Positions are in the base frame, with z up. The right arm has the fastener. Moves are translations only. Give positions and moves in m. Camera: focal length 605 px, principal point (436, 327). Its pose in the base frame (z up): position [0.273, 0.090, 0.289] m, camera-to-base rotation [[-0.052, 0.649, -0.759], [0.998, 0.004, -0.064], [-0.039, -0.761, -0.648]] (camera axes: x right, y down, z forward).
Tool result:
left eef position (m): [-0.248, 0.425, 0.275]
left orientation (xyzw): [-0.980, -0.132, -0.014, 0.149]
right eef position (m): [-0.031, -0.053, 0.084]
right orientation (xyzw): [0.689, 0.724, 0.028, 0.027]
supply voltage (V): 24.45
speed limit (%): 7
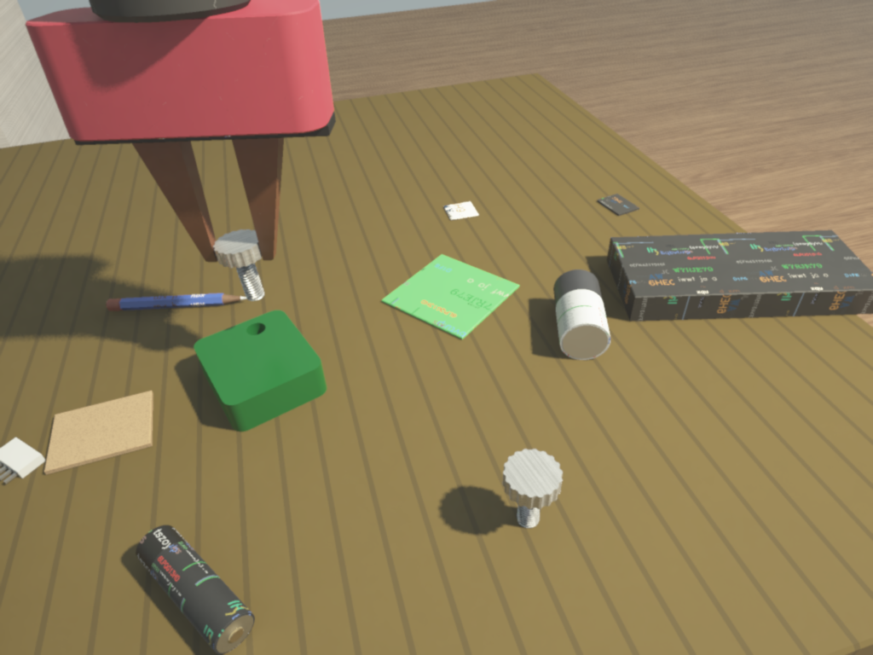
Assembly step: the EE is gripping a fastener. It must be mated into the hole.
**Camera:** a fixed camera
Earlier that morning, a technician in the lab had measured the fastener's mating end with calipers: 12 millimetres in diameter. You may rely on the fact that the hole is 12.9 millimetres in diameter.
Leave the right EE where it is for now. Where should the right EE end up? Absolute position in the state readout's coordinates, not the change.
[-0.031, -0.053, 0.084]
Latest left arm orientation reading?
[-0.980, -0.132, -0.014, 0.149]
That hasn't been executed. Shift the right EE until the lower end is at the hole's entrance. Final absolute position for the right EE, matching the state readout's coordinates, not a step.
[-0.033, -0.061, 0.054]
